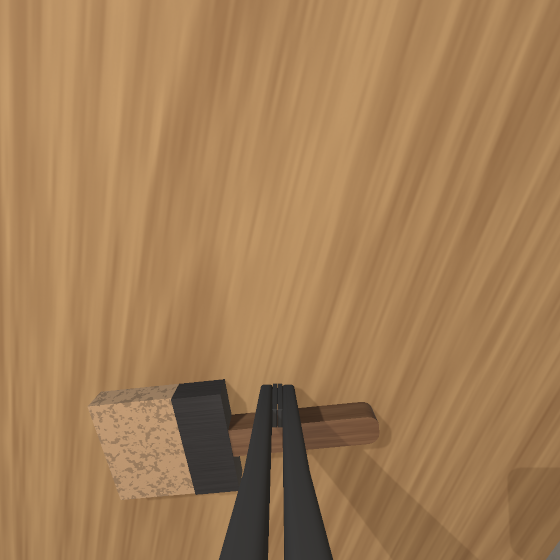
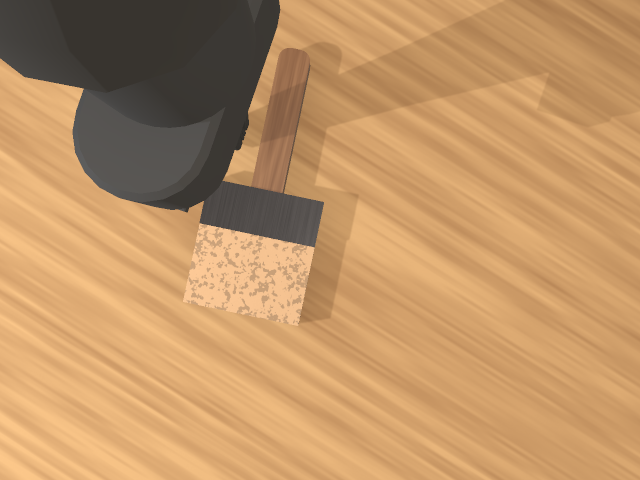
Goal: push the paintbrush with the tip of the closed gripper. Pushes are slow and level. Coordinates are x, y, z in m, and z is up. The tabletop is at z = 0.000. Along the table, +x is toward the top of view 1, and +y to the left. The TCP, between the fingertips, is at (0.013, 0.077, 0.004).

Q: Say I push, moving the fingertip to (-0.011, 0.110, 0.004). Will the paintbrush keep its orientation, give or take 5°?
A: Yes.

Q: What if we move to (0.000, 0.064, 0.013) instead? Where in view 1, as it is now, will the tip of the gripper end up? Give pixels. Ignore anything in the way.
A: (301, 424)
